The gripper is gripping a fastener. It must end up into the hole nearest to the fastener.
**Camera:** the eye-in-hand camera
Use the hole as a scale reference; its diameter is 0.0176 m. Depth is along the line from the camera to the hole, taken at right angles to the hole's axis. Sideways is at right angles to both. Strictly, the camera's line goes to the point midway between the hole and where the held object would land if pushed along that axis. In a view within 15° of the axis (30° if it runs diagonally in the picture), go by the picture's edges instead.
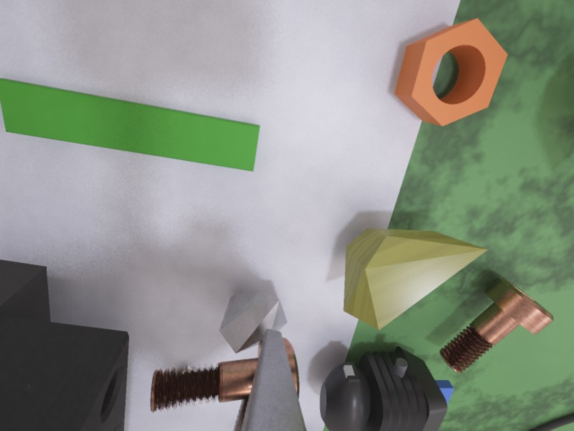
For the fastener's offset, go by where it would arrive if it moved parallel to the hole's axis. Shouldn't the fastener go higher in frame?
No

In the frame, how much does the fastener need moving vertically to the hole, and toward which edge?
2 mm, toward the bottom edge

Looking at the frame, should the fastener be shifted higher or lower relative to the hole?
Lower

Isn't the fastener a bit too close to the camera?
Yes

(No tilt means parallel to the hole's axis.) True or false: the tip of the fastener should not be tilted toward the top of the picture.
False

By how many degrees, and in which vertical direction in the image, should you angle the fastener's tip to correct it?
12° up

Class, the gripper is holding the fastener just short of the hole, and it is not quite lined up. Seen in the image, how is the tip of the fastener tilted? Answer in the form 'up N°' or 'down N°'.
down 12°
